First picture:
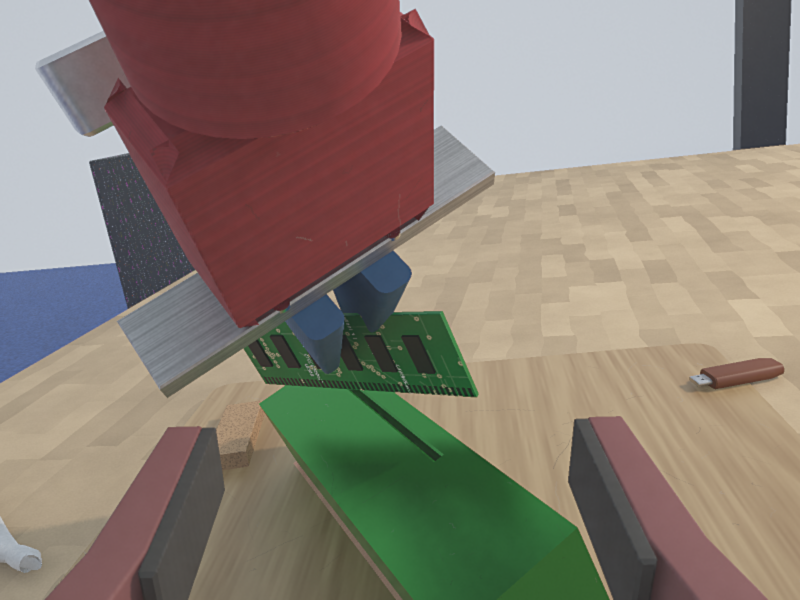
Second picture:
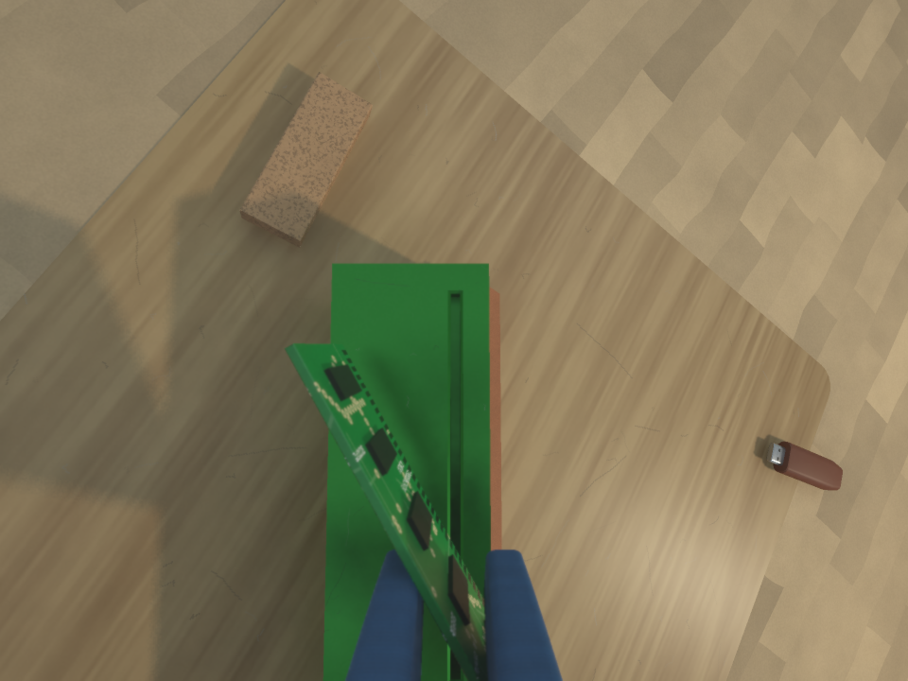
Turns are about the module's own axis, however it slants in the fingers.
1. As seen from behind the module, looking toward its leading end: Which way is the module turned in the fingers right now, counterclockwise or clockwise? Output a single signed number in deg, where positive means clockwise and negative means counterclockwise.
-29.1
